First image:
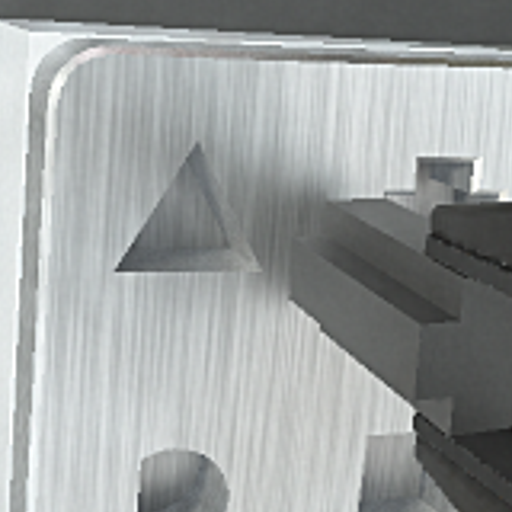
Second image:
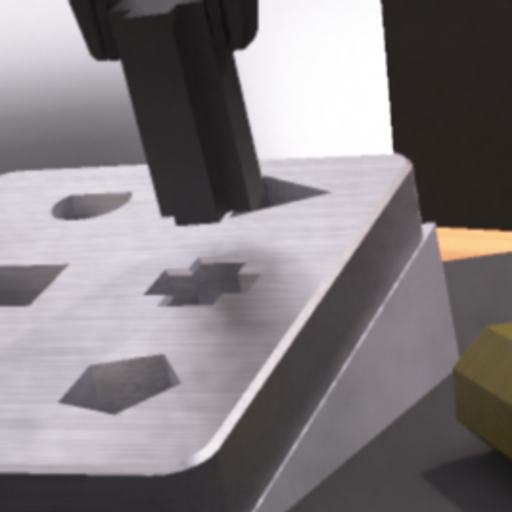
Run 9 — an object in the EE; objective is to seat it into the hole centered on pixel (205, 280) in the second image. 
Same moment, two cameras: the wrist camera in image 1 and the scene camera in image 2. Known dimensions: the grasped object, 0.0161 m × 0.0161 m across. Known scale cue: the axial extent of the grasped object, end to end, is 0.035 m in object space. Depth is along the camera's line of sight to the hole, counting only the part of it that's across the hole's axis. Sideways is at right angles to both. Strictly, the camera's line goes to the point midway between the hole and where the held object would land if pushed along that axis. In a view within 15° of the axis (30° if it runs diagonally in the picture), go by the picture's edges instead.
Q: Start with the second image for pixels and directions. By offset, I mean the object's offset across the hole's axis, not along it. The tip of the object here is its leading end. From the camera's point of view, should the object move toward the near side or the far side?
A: Toward the near side.
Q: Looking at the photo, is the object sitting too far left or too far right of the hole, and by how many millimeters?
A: Too far right, 4.0 mm
